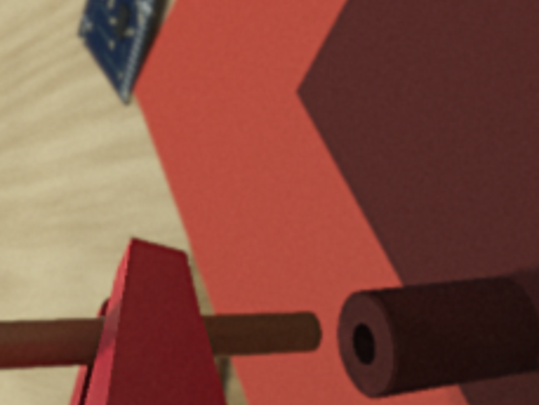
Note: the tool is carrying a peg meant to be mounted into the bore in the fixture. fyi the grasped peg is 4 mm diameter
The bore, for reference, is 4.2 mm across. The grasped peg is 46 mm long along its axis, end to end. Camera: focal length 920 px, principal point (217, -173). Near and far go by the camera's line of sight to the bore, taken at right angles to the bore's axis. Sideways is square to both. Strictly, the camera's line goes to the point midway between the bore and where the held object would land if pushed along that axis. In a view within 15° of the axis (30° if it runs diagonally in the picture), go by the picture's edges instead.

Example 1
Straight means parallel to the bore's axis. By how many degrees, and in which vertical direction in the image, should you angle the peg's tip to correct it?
3.1° up

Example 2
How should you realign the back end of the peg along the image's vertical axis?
Tilt it down

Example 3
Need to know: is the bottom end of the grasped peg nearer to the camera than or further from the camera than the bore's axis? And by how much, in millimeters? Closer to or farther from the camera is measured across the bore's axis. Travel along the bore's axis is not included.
1.8 mm nearer

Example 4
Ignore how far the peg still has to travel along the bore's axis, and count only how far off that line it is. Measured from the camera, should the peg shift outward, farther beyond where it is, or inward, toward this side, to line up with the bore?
Outward

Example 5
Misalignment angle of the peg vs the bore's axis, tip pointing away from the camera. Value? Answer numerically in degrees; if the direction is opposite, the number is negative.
4.6

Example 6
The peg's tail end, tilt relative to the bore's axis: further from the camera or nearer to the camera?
nearer

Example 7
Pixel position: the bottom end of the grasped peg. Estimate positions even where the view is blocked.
(310, 331)

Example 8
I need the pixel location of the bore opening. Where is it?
(363, 343)

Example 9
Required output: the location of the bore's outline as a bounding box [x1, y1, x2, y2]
[352, 323, 375, 365]

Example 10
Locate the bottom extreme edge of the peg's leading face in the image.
(312, 352)

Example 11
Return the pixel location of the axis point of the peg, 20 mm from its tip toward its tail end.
(152, 338)

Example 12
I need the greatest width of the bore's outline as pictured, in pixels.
43

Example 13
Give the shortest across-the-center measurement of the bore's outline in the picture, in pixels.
22

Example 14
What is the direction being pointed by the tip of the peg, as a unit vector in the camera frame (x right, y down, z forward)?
[0.83, 0.24, 0.51]

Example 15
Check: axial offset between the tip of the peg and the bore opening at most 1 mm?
no

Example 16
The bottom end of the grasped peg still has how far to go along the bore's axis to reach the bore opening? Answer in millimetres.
8.4 mm

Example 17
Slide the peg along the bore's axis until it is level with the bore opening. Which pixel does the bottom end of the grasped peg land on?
(370, 324)
